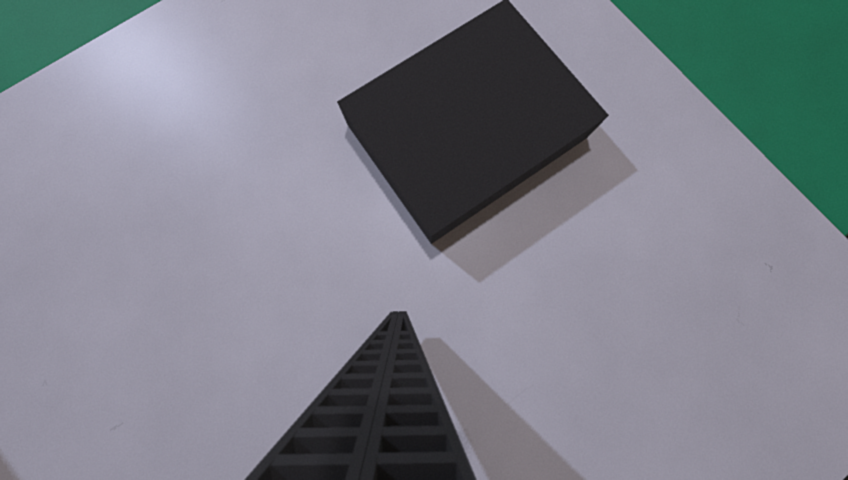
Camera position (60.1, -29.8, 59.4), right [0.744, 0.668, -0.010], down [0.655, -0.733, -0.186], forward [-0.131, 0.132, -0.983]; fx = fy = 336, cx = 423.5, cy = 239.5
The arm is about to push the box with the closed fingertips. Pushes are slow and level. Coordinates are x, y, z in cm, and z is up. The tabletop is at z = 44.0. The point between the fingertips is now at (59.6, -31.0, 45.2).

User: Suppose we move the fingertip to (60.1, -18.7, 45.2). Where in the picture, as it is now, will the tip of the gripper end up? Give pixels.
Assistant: (588, 119)

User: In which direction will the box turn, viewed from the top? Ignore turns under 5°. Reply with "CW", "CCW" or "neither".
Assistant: CCW
